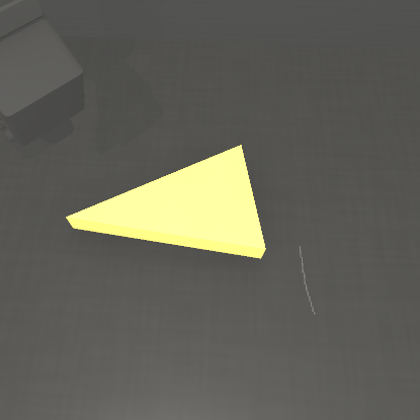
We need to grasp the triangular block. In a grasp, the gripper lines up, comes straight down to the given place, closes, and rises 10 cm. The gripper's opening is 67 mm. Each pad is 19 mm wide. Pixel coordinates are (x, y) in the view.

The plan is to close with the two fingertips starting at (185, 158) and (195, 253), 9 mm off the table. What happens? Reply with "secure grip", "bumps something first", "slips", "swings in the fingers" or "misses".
secure grip
